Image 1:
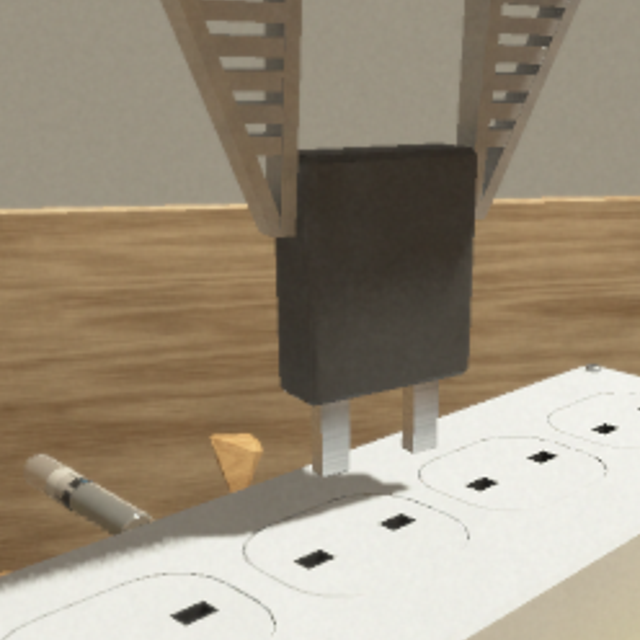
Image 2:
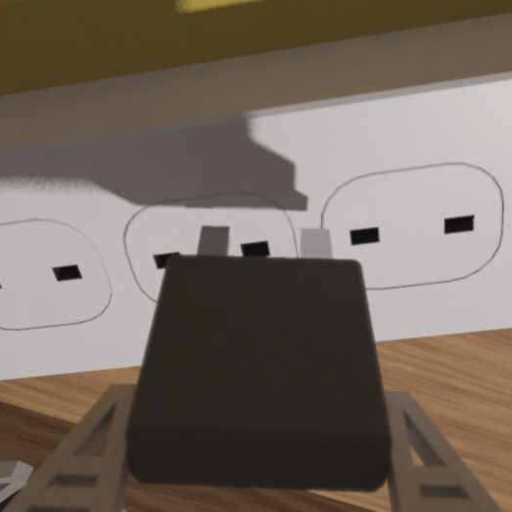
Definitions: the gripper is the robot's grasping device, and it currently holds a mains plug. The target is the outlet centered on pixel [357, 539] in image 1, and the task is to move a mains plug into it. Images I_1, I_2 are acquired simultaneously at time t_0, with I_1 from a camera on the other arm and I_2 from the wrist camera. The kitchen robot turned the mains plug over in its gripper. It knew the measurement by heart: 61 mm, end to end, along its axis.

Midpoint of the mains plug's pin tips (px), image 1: [376, 460]
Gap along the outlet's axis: 9 mm
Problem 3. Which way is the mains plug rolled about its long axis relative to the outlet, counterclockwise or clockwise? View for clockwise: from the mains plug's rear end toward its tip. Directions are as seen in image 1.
Clockwise
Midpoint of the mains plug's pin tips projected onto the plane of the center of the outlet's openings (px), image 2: [266, 212]
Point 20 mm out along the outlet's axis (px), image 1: [357, 442]
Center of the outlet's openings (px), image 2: [211, 255]
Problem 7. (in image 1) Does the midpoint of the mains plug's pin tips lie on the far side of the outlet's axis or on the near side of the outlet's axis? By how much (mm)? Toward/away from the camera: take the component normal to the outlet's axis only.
18 mm to the far side
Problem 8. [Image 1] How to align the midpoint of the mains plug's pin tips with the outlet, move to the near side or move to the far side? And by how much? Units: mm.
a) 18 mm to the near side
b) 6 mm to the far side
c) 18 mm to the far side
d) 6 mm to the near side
a
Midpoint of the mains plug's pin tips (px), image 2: [265, 233]
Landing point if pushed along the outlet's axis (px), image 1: [376, 500]
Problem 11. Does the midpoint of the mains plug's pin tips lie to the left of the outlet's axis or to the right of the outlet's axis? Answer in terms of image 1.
Right
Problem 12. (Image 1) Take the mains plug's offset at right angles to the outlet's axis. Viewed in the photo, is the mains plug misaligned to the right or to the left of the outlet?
Right
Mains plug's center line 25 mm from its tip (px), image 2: [262, 305]
